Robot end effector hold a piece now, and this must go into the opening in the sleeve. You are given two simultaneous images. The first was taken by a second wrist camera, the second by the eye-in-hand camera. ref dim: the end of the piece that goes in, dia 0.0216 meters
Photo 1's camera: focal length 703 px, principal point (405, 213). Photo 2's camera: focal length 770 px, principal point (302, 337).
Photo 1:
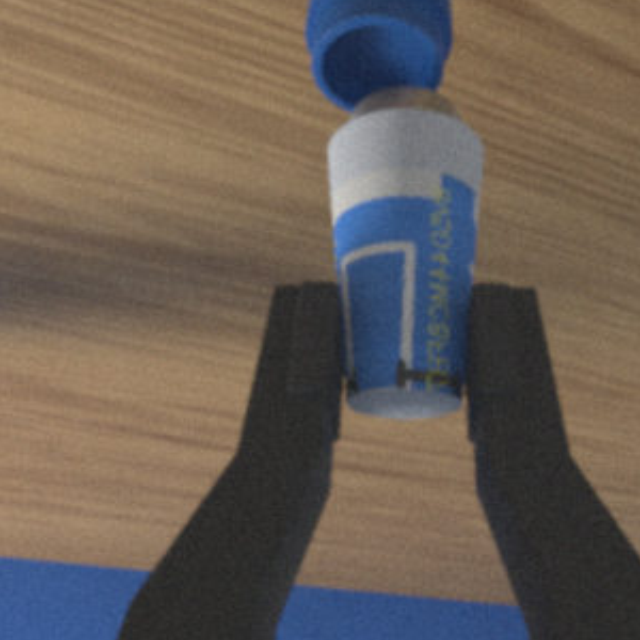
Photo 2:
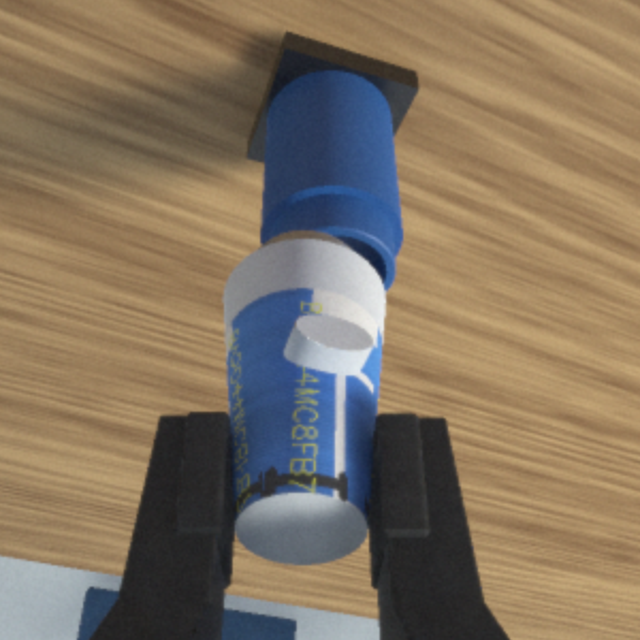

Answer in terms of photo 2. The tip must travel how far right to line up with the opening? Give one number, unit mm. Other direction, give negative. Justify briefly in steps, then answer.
Tip at (304, 274), opening at (332, 274)
Gap along the axis ≈ 6.3 mm
Pushed straight in, it lands at (304, 250)
Its miss has a component of 27.1 px left
Scale that way ≈ 5.09 px/mm
Offset = 27.1 / 5.09 = 5.3 mm
=> +5.3

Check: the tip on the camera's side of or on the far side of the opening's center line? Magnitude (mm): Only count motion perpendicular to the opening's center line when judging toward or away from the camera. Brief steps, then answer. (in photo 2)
Photo 2: tip at (304, 274), opening at (332, 274)
Photo 1: tip at (405, 120), opening at (377, 71)
Let g be the gap along the axis, d the offset away from photo 2's camera, and s the offset to the right in photo 2
s ≈ -5.3 mm
In photo 2 it looks -0.1 mm out along the axis: 0.74 g + 0.67 d + 0.02 s = -0.1
In photo 1 it looks 9.0 mm out along the axis: 0.66 g - 0.75 d + 0.07 s = 9.0
Solving: g = 6.3 mm, d = -7.0 mm
=> Camera's side, 7.0 mm

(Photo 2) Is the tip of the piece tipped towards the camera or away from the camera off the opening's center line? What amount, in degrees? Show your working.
Tip at (304, 274)
50 mm back along its center line: (301, 499)
If it were straight, that would be at (302, 523)
The difference has a component of 21.5 px towards the camera
At about 2.98 px/mm, that's 21.5 / 2.98 = 7.2 mm
Its rear end leans asin(7.2 / 50) = 8° that way, so its tip points away from the camera
=> Away, 8°

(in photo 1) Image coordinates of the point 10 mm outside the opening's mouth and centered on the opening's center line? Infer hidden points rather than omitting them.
(376, 107)

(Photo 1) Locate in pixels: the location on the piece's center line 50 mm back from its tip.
(404, 372)

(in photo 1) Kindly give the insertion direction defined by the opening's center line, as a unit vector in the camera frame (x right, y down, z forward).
[0.01, -0.79, 0.61]

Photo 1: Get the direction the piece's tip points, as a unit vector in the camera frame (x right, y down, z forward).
[0.00, -0.87, 0.49]

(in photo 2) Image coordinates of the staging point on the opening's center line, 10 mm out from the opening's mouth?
(333, 312)

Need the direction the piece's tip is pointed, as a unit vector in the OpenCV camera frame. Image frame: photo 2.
[0.01, -0.70, 0.72]

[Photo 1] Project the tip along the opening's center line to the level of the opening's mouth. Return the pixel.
(406, 97)
